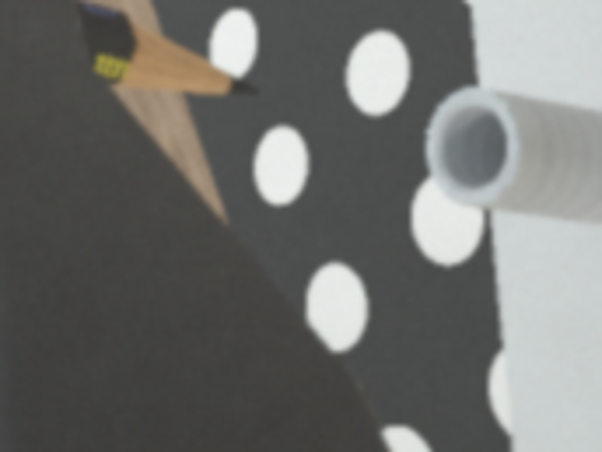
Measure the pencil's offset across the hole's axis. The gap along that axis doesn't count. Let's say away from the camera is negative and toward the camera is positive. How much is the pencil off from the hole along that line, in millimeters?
+2 mm
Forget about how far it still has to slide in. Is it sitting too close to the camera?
Yes
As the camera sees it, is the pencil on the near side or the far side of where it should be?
the near side
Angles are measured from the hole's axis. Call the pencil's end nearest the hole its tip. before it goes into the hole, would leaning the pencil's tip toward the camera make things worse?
no
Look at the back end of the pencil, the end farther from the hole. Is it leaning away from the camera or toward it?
Toward it
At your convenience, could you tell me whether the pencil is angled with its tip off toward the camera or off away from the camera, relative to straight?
Away
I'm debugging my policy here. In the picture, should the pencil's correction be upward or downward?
Downward
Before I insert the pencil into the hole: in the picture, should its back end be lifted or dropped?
Dropped
